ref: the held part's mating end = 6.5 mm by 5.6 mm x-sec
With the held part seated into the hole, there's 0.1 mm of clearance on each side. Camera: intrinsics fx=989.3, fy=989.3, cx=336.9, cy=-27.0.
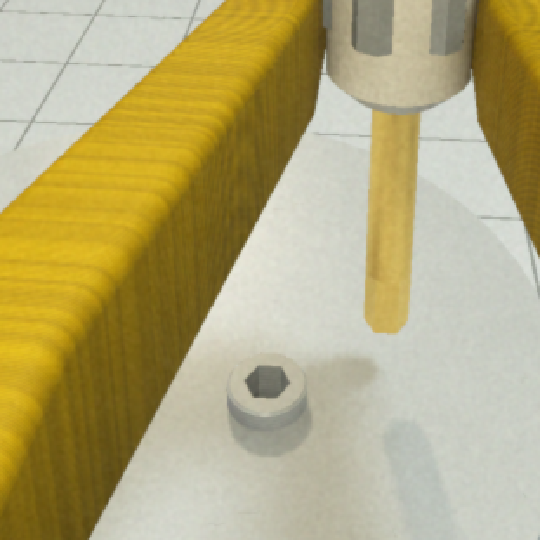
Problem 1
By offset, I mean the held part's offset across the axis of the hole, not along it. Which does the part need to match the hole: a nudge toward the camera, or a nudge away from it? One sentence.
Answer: It needs a nudge toward the camera.

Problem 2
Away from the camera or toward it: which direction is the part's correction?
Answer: Toward the camera.

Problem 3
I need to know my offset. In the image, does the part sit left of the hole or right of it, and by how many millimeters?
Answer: Right of it, 17 mm

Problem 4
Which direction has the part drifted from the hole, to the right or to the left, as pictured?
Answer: It has drifted to the right.
